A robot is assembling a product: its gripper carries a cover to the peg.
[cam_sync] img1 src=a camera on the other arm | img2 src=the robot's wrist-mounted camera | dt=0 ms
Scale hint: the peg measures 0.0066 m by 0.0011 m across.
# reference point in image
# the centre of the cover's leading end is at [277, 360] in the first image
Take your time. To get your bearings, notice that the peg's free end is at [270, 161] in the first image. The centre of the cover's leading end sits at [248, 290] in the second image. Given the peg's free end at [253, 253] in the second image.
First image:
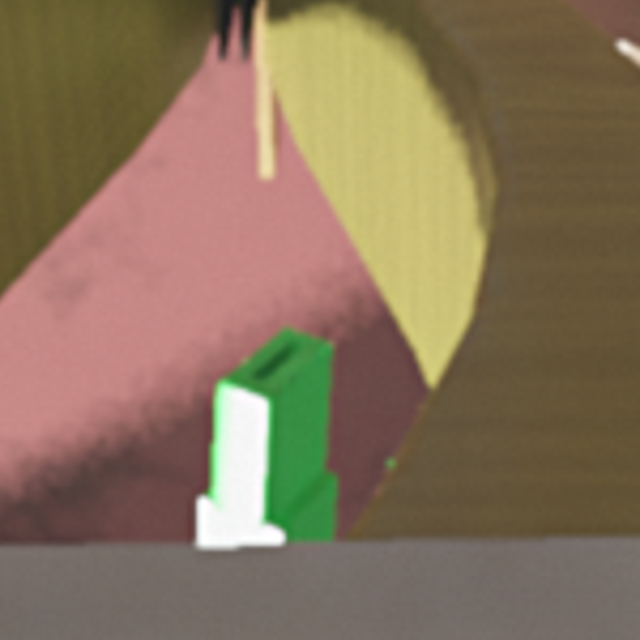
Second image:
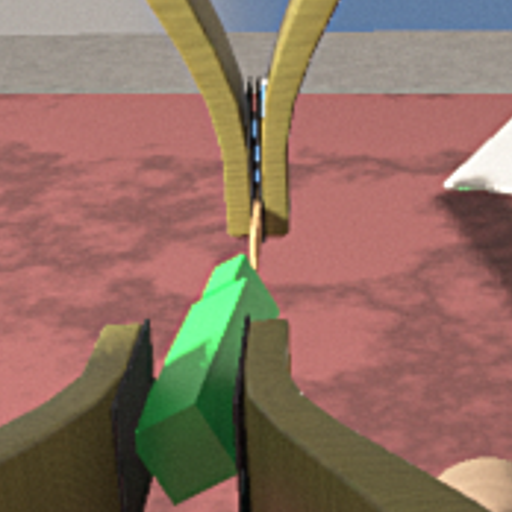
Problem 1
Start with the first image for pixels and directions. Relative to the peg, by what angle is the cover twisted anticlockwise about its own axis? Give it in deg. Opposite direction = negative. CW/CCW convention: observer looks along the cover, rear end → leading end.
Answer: 28

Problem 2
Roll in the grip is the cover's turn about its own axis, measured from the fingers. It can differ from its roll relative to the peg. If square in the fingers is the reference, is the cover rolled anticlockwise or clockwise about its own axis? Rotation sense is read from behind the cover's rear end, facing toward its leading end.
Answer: anticlockwise

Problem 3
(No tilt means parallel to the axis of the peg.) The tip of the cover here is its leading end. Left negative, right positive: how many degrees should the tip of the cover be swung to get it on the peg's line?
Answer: -4°
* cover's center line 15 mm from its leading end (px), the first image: [269, 501]
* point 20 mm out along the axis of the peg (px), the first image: [277, 360]
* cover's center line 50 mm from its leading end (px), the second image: [196, 423]
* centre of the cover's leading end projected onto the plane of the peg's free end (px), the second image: [253, 253]
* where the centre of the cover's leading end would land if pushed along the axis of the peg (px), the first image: [270, 161]

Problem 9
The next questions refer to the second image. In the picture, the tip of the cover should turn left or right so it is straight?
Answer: left

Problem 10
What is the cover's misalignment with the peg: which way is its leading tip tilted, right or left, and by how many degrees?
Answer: Right, 4 degrees

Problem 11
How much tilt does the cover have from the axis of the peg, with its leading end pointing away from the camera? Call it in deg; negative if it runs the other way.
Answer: -1
